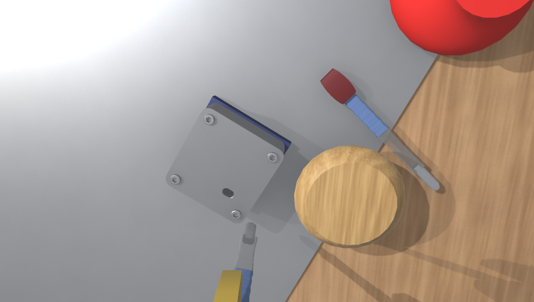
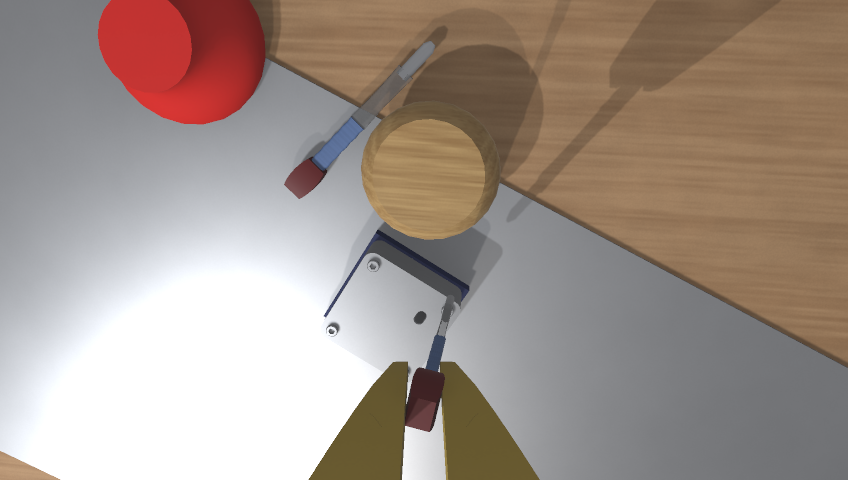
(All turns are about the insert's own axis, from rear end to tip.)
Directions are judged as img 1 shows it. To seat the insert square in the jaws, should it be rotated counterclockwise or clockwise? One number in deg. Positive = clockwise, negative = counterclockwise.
-12
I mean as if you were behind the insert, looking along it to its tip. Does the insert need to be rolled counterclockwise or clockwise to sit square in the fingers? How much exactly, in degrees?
counterclockwise, 12°
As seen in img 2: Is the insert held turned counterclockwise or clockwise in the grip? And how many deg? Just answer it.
clockwise, 12°
